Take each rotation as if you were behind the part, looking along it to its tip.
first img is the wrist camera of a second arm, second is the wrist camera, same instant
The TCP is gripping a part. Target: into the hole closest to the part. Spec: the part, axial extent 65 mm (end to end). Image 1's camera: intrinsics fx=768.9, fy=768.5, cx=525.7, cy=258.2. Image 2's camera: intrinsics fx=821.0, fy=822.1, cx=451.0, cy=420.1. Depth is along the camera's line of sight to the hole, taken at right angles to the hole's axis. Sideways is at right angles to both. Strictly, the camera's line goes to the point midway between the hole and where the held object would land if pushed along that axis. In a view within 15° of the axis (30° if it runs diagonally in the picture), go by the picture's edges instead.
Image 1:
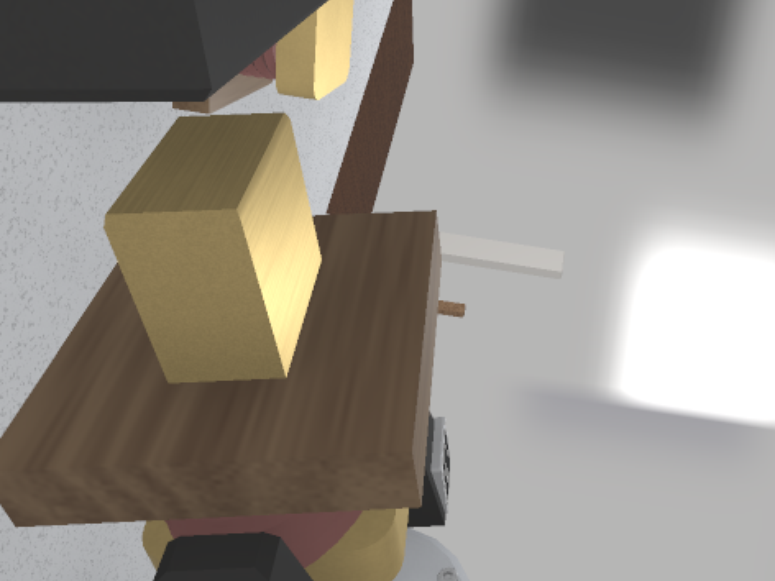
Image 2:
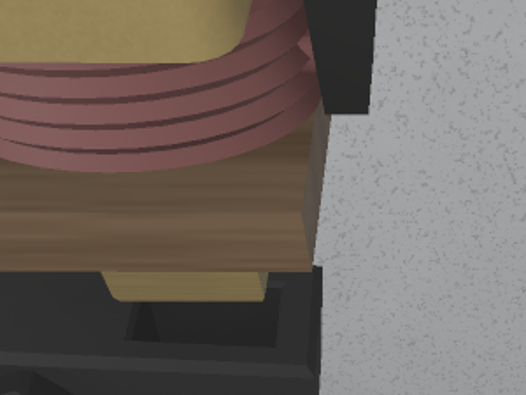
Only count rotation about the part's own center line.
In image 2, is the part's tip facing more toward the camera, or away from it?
Away
